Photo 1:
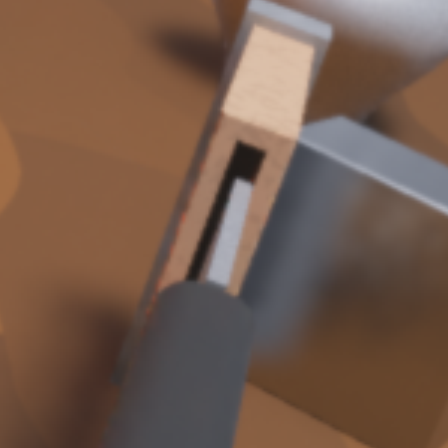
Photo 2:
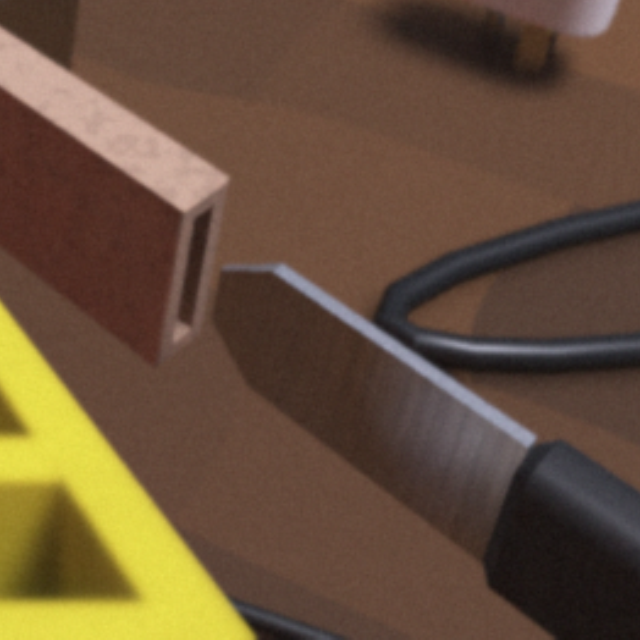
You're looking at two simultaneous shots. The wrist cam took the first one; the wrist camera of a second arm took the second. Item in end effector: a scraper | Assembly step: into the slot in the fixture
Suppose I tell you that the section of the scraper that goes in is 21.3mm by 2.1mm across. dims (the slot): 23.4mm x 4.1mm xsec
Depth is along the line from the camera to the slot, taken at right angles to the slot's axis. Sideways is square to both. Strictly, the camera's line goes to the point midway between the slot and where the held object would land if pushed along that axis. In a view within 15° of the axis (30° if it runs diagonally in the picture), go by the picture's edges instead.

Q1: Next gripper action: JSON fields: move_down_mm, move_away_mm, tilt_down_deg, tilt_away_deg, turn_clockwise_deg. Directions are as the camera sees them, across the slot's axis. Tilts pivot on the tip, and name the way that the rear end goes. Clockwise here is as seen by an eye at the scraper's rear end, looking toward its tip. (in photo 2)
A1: {"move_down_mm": 0.1, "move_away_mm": -0.5, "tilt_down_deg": 0, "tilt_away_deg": 0, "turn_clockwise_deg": 0}
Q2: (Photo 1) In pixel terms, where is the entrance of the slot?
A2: (220,228)
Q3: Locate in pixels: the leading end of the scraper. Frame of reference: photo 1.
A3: (220,242)
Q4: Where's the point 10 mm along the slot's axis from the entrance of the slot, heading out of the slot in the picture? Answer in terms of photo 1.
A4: (213,252)
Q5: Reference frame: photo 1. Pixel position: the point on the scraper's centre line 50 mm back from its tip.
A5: (174,400)
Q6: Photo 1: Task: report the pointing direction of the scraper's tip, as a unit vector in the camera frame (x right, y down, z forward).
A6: [0.03, -0.30, 0.95]
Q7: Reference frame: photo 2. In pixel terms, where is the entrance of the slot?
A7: (192,275)
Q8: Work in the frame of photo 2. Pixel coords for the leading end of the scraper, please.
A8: (218,293)
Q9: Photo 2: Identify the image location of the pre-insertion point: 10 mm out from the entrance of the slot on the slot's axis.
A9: (250,317)
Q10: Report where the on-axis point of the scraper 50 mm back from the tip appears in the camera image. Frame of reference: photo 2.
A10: (553,535)
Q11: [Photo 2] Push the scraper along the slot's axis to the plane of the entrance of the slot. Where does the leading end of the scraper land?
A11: (194,276)
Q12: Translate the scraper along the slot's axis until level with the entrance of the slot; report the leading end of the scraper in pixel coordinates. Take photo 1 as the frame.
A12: (222,232)
